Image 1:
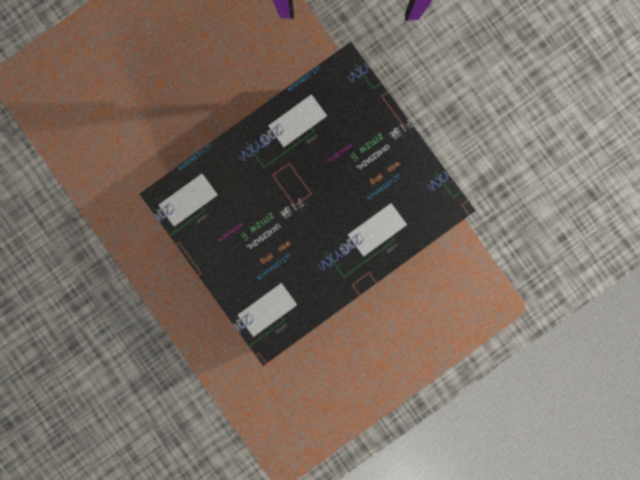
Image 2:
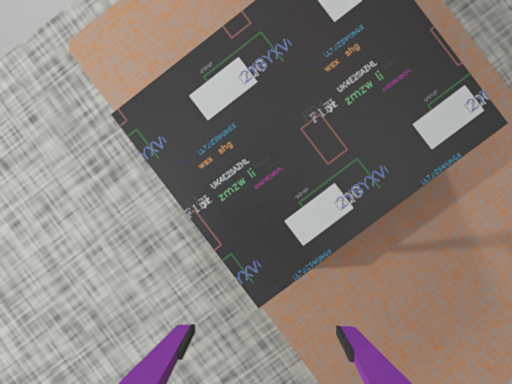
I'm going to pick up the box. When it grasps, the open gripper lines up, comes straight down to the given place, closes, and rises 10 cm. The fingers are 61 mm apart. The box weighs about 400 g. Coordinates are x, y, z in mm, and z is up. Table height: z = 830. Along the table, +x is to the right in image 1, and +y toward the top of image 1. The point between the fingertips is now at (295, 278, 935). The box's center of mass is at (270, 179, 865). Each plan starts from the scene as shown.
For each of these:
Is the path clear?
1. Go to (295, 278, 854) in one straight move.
Yes.
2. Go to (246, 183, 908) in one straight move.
Yes.
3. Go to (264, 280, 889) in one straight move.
No.
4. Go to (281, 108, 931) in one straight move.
Yes.
